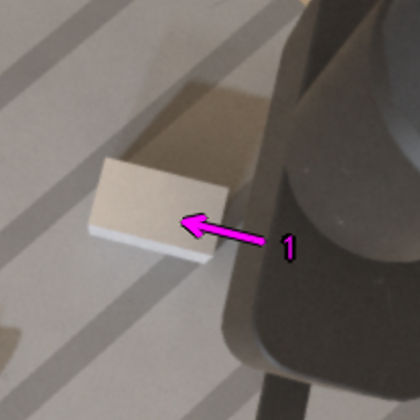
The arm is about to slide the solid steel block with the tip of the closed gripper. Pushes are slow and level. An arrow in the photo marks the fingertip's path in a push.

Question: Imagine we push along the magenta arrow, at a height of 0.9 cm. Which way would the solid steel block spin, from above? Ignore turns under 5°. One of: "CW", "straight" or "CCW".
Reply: straight
